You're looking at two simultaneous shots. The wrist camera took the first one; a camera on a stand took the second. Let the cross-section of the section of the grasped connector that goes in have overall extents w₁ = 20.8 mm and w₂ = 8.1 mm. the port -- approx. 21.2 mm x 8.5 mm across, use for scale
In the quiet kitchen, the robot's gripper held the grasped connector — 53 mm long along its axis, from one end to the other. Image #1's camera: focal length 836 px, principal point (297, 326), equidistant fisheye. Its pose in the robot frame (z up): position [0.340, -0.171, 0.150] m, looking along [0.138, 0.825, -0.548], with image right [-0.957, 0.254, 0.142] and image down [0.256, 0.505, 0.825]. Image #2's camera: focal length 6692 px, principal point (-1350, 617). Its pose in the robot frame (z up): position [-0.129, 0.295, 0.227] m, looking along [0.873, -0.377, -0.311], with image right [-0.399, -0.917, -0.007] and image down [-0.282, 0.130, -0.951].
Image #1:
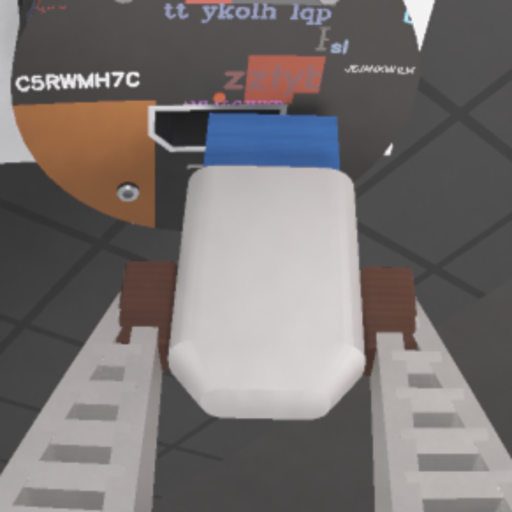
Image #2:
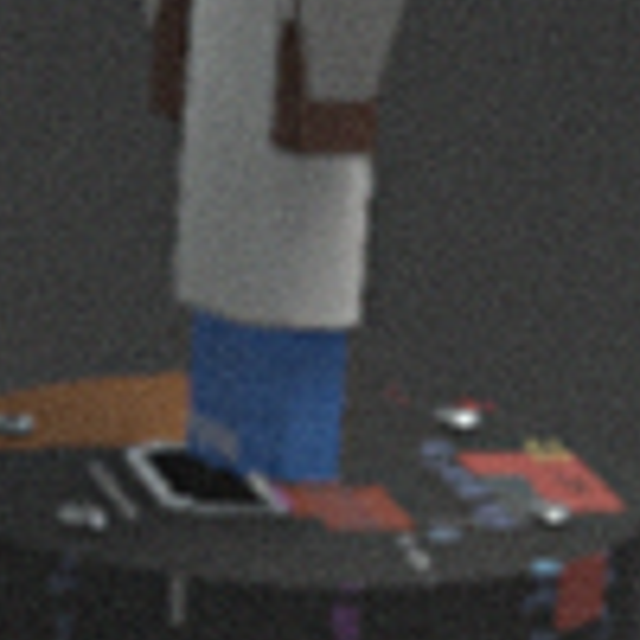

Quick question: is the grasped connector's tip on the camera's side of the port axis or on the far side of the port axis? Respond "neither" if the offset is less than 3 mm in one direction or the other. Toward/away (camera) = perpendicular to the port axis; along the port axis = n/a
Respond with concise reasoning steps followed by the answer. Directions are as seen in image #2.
Image #2: tip at (253, 464), port at (201, 476)
Image #1: tip at (272, 132), port at (216, 128)
Let g be the gap along the axis, d the offset away from image #2's camera, and s the offset to the right in image #2
s ≈ 4.6 mm
In image #2 it looks 1.4 mm out along the axis: 0.96 g + 0.28 d = 1.4
In image #1 it looks 9.2 mm across the axis (right is positive): -0.92 d + 0.39 s = 9.2
Solving: g = 3.8 mm, d = -8.0 mm
So: Camera's side
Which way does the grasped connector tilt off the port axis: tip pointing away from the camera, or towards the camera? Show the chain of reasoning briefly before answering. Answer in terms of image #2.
If it were straight, the grasped connector would be seen about 74° from end-on
It's seen about 82° from end-on
Its tail end leans 82 - 74 = 8° away from the camera, so its tip points towards the camera
So: Towards
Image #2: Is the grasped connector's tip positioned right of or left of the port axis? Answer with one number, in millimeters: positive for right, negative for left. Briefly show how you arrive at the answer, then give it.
Tip at (253, 464), port at (201, 476)
Gap along the axis ≈ 3.9 mm
Pushed straight in, it lands at (250, 504)
Its miss has a component of 50.8 px right
Scale that way ≈ 11.05 px/mm
Offset = 50.8 / 11.05 = 4.6 mm
So: 4.6
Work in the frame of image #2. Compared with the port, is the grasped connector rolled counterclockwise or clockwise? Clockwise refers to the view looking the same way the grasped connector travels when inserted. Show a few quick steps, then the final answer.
Across its tip, its midline runs from (211, 463) to (296, 464)
Matched to the port, that would run from (209, 463) to (297, 465)
So it's rolled about 5° counterclockwise
So: Counterclockwise
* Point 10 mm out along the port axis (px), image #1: (221, 169)
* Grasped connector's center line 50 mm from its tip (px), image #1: (266, 387)
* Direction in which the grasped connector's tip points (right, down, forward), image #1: [0.00, -0.80, 0.60]
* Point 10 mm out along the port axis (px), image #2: (208, 374)
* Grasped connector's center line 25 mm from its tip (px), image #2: (272, 194)
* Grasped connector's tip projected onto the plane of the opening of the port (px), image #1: (269, 117)
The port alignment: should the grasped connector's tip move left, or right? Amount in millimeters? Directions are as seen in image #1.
Left, 9.2 mm
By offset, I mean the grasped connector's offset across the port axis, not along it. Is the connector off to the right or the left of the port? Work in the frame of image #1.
It's off to the right.
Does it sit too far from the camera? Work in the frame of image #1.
No.
